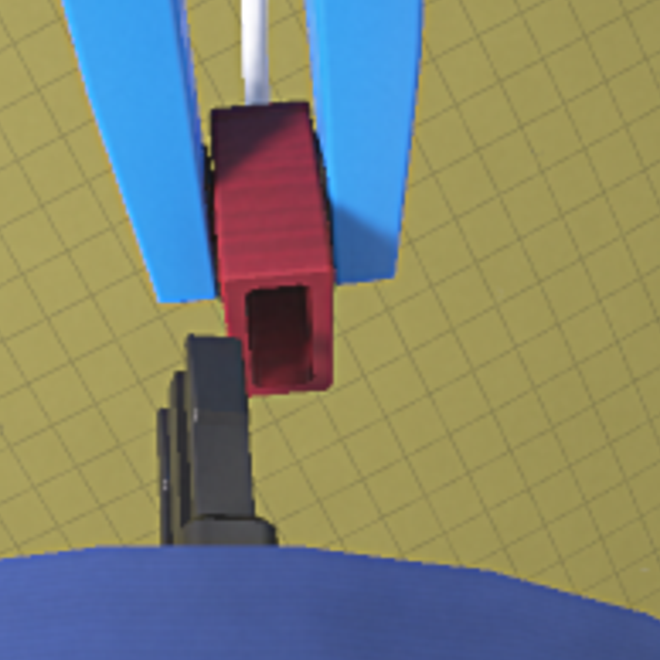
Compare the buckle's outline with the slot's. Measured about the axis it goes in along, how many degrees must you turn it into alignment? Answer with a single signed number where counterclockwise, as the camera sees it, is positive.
+17 degrees

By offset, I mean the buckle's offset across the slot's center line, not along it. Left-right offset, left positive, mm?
9.0 mm
